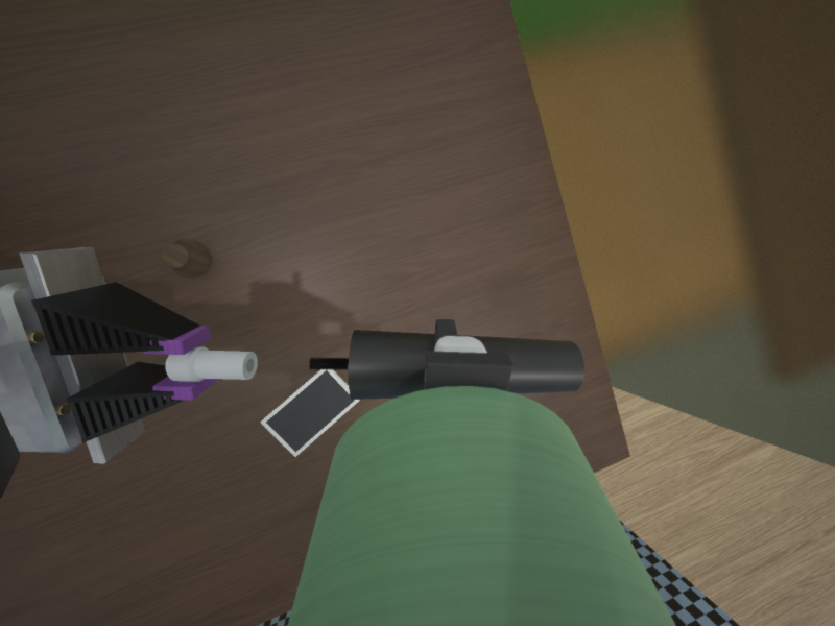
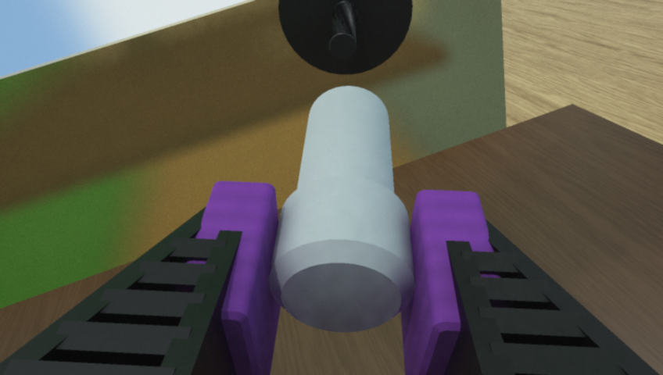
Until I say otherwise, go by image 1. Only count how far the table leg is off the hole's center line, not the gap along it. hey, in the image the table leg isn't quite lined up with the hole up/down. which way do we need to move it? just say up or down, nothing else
down

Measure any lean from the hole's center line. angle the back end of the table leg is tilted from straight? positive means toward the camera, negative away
-2°

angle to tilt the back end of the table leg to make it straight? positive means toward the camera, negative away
+2°

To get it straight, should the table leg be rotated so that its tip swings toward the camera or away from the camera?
Away from the camera

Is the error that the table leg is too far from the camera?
No

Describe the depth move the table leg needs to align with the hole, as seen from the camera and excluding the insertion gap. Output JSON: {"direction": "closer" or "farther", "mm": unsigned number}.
{"direction": "farther", "mm": 0.6}

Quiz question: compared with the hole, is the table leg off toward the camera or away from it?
Toward it
